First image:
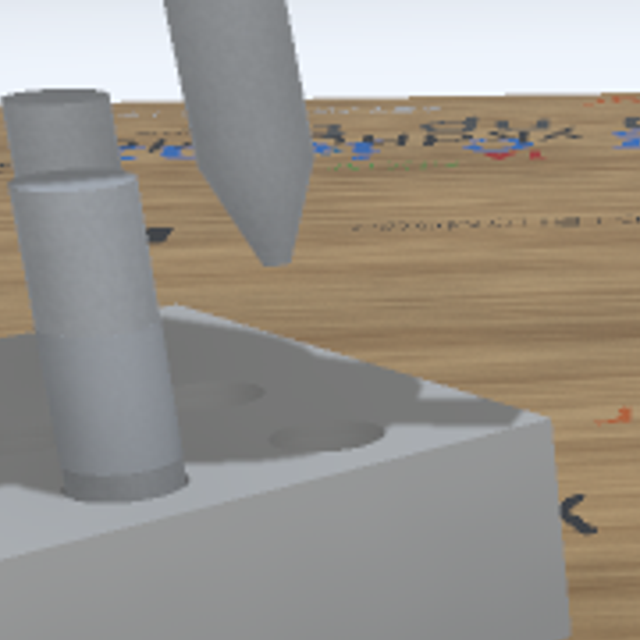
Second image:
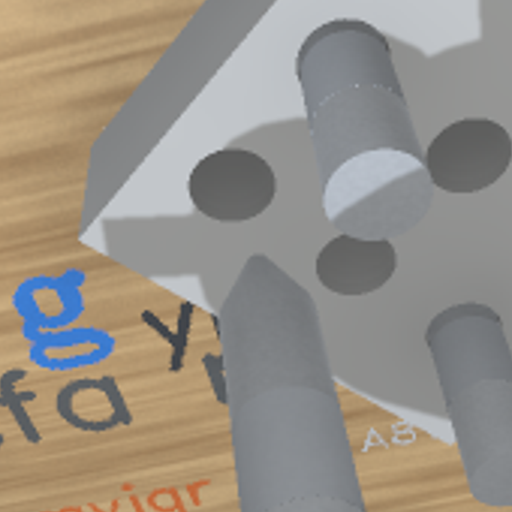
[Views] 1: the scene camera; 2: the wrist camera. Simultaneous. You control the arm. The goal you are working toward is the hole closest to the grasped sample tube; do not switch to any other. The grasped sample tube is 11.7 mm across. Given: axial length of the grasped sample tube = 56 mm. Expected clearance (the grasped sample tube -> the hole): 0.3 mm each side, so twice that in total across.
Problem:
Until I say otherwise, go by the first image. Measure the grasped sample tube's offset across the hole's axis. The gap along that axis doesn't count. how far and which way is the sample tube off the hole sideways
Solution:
2.7 mm left
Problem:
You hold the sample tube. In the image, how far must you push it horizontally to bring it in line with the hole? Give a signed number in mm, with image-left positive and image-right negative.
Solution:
-2.7 mm
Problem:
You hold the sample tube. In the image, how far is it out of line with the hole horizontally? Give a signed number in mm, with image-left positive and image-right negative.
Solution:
+2.7 mm
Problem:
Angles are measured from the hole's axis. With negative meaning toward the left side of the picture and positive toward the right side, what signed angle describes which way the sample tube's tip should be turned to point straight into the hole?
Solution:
-3°
